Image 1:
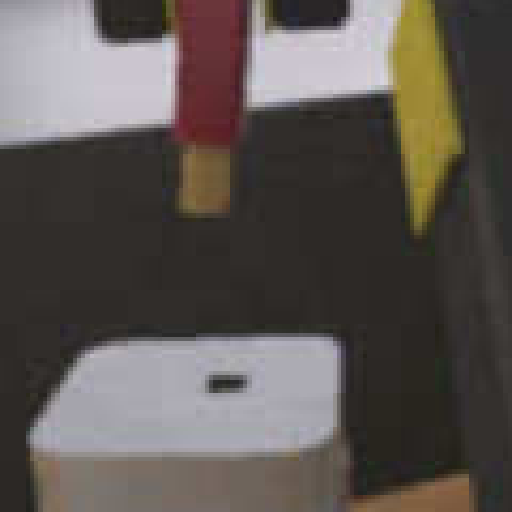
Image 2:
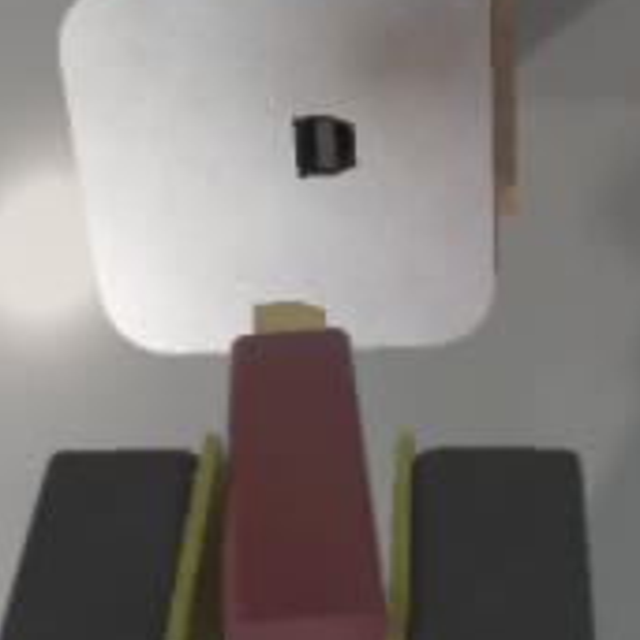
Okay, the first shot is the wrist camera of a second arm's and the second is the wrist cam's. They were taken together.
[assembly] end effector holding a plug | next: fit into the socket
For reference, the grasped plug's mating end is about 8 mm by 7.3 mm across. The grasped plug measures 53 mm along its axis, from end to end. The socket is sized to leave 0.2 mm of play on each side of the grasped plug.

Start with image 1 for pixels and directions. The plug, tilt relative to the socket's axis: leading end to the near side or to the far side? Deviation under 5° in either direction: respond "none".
none
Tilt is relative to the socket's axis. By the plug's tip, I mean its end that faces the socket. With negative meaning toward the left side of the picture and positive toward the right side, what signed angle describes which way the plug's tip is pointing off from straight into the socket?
-9°
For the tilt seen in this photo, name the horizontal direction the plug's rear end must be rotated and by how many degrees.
Left, 9°
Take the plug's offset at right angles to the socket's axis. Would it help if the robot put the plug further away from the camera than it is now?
Yes
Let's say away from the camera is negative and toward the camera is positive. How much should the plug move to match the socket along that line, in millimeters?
-7.4 mm
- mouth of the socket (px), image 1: (227, 383)
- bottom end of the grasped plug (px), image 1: (205, 207)
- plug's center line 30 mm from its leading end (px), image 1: (216, 36)
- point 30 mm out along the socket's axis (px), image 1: (214, 232)
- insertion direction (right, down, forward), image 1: [0.10, 0.99, 0.12]
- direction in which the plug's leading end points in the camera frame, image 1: [-0.05, 0.99, 0.15]
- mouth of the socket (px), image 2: (325, 146)
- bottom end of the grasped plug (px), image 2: (291, 334)
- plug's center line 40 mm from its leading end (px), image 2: (304, 573)
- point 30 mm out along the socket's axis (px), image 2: (293, 243)
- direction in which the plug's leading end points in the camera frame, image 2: [-0.13, -0.62, 0.77]
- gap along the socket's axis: 36.6 mm
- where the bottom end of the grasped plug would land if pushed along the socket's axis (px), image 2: (329, 200)
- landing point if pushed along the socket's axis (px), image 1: (222, 400)
